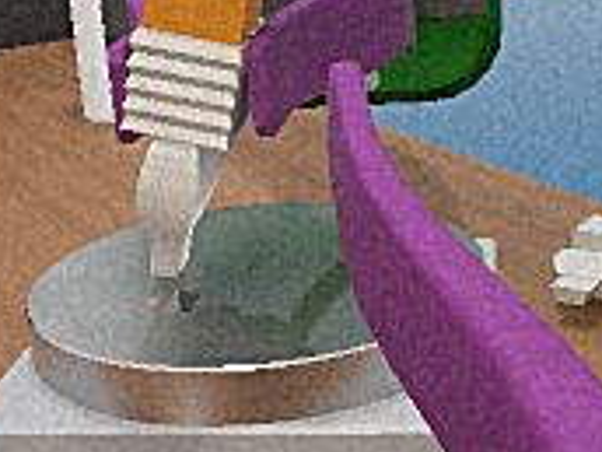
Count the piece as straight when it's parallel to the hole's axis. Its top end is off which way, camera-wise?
Toward the camera.
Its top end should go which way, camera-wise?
Away from the camera.
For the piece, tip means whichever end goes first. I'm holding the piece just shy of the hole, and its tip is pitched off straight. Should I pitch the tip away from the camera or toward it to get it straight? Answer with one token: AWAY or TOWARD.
TOWARD
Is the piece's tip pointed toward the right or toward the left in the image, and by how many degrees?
Toward the left, 13°
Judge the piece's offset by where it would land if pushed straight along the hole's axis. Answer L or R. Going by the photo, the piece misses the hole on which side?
L
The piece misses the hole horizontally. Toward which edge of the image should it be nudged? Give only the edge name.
right
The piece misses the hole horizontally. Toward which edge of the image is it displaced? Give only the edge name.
left
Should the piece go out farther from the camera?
Yes
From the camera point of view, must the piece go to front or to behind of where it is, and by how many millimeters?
To behind, 5 mm
